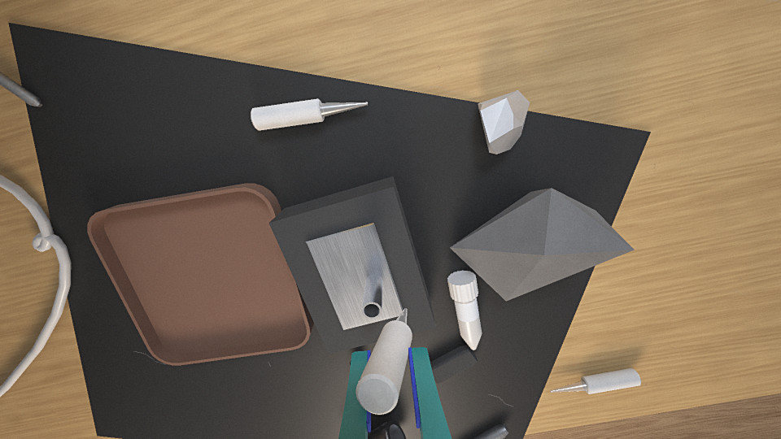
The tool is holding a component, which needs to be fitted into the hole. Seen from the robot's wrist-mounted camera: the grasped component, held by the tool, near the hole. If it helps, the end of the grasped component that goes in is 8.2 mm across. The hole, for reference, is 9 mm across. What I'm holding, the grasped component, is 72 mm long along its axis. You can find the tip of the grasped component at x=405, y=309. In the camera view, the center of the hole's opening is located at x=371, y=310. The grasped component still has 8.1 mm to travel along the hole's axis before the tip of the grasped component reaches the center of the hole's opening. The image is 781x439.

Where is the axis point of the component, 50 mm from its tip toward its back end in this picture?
x=388, y=359
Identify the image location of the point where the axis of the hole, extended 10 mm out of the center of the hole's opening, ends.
x=370, y=322
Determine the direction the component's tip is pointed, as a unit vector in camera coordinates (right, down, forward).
[0.17, -0.10, 0.98]
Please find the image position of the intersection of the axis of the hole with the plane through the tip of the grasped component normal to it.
x=370, y=319
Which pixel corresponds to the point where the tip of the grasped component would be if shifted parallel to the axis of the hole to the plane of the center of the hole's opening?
x=405, y=300
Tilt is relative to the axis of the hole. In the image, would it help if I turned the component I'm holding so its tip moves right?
No
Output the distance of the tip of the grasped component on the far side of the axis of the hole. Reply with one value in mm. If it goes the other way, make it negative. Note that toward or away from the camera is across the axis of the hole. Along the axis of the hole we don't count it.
-6.8
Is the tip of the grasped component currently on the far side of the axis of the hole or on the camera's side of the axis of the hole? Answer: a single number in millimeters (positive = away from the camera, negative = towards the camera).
-6.8
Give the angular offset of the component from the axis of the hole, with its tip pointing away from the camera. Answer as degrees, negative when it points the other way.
+13.5
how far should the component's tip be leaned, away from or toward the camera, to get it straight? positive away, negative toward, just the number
-13.5°
